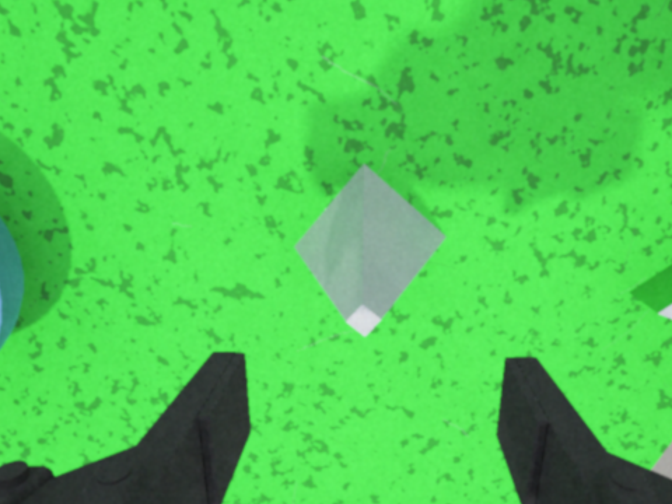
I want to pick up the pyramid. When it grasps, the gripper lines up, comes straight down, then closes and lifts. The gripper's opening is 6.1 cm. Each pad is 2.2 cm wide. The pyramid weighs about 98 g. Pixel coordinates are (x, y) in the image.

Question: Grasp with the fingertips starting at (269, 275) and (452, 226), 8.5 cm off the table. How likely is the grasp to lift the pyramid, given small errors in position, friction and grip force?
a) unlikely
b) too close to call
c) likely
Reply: a
